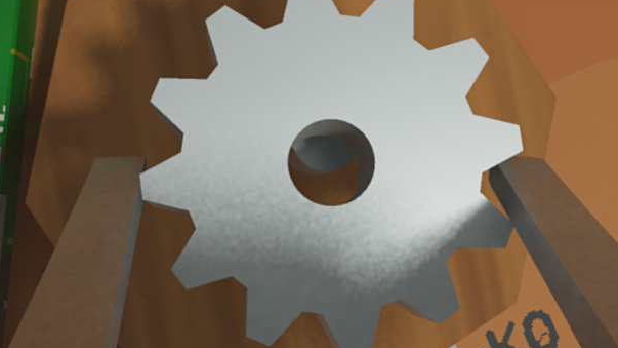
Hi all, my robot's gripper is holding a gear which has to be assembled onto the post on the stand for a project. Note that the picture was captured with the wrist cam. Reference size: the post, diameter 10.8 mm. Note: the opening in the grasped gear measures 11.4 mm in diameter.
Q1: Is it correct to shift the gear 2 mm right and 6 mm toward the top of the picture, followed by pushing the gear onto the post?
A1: Not yet. Tilt the gear's back end 4° toward the bottom of the picture, pivoting on its leading end. Then make that move, and slide it straight on.
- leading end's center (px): (320, 173)
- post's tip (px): (326, 136)
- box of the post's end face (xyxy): [291, 102, 360, 171]
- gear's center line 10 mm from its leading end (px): (326, 167)
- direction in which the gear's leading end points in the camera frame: [0.00, 0.09, 1.00]
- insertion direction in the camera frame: [0.00, 0.02, 1.00]
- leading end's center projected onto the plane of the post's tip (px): (315, 175)
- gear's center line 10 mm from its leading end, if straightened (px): (326, 172)
